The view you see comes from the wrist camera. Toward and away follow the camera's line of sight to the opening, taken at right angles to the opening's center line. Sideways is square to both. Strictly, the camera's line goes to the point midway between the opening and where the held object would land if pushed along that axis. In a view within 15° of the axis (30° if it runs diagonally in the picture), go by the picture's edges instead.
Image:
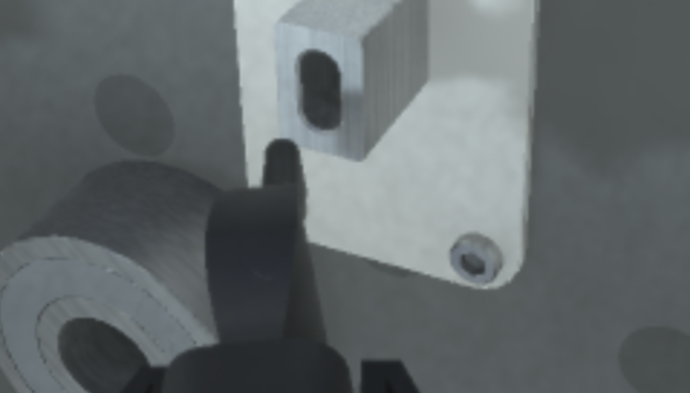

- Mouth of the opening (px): [319, 93]
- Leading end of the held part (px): [286, 169]
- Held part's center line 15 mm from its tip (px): [277, 270]
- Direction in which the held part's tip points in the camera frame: [-0.02, -0.61, 0.79]
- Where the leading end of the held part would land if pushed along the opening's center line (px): [323, 127]
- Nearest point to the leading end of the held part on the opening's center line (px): [281, 133]
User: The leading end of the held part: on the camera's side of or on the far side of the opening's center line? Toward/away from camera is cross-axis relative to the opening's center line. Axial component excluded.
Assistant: Far side
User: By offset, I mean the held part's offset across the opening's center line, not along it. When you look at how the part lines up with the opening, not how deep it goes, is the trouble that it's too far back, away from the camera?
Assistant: Yes
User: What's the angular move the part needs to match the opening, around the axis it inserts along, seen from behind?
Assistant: 5 degrees clockwise
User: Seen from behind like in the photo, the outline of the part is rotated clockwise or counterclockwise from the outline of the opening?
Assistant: counterclockwise
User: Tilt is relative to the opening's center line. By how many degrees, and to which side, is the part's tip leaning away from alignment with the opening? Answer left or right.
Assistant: 22 degrees, left
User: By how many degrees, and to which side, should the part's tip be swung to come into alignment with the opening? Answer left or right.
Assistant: 22 degrees, right
